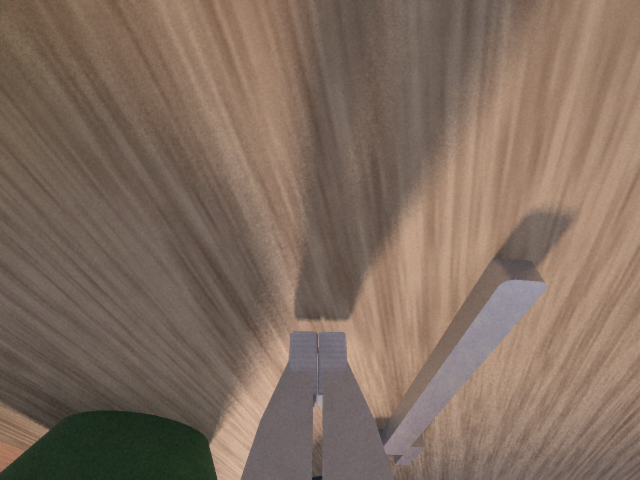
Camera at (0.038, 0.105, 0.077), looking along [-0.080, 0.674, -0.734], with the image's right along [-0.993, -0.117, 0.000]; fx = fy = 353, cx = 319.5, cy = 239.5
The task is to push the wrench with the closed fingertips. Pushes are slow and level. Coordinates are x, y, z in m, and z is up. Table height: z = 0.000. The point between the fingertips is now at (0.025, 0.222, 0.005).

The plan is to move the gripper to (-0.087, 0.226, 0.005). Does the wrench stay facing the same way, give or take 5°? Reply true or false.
false

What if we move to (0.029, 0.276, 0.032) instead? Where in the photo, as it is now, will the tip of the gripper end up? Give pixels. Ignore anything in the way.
(293, 466)

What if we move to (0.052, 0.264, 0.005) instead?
(248, 386)
